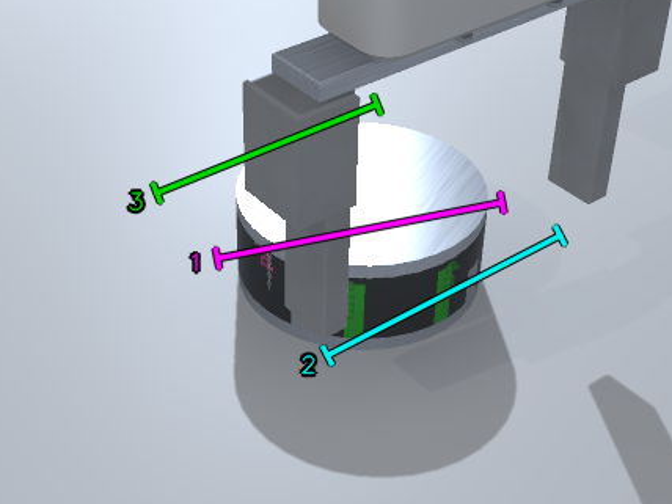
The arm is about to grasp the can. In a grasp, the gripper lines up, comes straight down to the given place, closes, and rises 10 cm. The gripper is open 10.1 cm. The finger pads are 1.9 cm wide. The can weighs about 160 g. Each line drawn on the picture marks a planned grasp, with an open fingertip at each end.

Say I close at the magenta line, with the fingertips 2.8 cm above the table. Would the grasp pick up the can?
Yes
